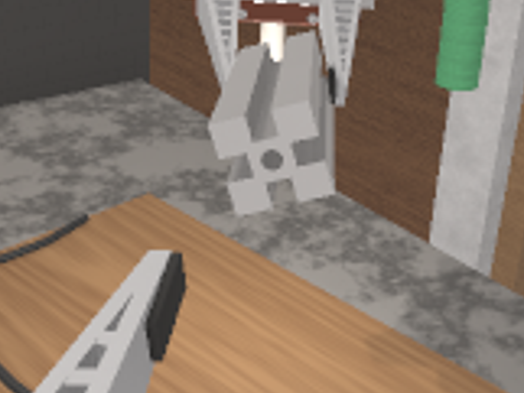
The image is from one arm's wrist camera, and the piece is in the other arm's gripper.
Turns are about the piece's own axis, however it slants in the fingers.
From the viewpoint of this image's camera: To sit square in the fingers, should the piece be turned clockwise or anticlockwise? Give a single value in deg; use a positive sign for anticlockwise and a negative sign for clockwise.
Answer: -19
